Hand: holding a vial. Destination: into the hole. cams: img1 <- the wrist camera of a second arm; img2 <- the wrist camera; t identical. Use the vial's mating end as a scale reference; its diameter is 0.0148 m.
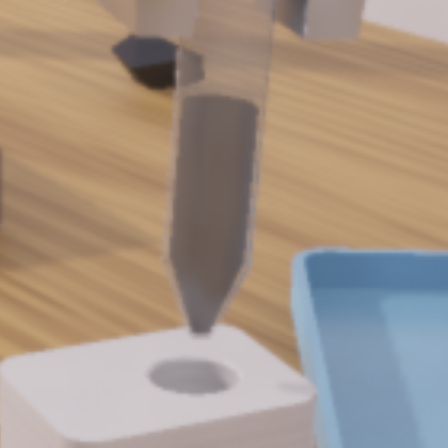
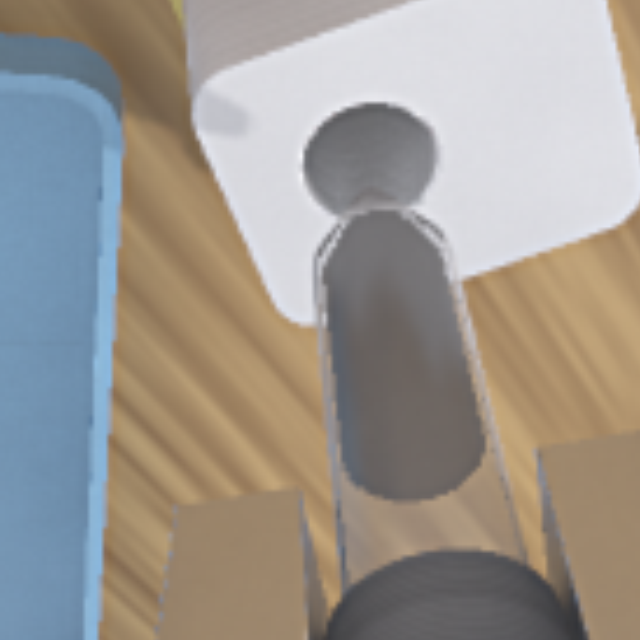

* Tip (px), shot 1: [199, 335]
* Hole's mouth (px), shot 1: [194, 374]
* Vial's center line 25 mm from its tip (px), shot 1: [212, 195]
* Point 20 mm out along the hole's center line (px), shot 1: [197, 264]
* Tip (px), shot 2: [371, 201]
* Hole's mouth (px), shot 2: [370, 166]
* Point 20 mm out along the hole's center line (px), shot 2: [398, 264]
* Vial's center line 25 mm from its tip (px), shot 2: [395, 341]
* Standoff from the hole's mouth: 7.0 mm
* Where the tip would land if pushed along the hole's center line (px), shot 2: [362, 169]
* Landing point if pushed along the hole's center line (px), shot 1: [198, 373]

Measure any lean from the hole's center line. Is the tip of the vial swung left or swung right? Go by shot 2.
It's swung right.

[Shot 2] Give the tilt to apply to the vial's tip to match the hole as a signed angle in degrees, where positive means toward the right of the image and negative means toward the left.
-3°

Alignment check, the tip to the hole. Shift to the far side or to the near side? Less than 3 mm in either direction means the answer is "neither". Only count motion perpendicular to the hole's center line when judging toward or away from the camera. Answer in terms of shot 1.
neither

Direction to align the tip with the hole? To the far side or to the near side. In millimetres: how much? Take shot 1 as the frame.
Near side, 0.5 mm
